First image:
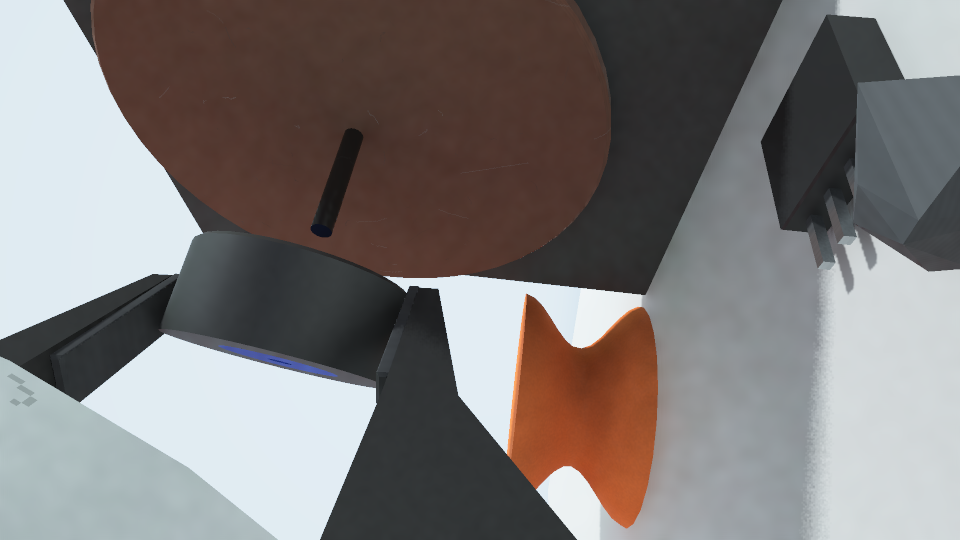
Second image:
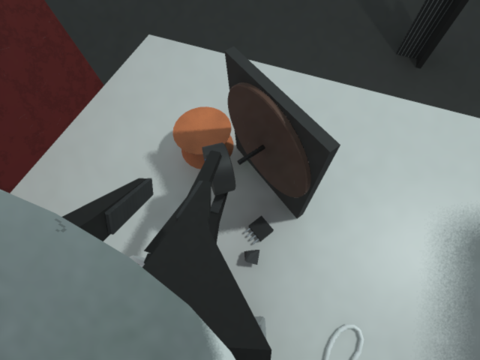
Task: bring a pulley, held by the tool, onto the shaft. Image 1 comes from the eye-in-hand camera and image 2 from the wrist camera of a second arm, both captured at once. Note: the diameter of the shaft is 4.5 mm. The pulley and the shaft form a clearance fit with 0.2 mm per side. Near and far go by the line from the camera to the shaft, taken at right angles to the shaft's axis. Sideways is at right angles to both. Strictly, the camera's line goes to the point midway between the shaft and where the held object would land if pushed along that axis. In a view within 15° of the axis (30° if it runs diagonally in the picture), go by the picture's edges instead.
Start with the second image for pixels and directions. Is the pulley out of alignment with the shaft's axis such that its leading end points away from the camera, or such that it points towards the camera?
towards

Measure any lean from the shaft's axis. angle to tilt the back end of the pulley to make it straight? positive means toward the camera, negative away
+2.8°

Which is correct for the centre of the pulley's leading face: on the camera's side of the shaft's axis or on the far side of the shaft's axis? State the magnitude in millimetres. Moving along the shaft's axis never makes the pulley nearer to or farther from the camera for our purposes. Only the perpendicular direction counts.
far side, 0.3 mm

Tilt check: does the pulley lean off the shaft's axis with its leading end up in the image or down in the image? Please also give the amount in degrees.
down, 18.2 degrees

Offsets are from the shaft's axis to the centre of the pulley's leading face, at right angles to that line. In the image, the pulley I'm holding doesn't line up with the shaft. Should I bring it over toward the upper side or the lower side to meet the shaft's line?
lower

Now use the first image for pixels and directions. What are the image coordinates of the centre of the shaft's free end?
(321, 230)

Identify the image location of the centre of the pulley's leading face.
(307, 273)

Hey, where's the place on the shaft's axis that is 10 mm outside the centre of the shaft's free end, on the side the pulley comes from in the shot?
(307, 270)

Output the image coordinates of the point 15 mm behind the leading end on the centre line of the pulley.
(284, 344)

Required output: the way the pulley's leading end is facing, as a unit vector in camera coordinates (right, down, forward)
[0.22, -0.94, 0.27]

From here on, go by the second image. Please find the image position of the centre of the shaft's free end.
(238, 162)

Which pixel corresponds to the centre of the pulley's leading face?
(228, 166)

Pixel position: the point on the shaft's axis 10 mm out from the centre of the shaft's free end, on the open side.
(229, 168)

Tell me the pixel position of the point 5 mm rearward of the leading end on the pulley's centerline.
(223, 167)

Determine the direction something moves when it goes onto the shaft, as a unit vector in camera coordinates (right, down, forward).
[0.81, -0.54, 0.25]

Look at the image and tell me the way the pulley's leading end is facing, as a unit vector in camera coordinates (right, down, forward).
[0.94, -0.25, 0.22]

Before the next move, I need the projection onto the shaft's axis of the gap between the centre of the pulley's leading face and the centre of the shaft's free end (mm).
9.5 mm

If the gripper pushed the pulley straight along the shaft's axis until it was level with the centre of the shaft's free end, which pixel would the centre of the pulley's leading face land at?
(237, 160)

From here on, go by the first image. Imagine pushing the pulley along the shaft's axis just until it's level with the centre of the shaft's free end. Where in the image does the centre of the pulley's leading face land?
(319, 236)

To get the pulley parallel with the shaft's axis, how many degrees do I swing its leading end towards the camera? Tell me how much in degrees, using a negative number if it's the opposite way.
-18.4

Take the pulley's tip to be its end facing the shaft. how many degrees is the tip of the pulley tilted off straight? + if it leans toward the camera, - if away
+18.4°
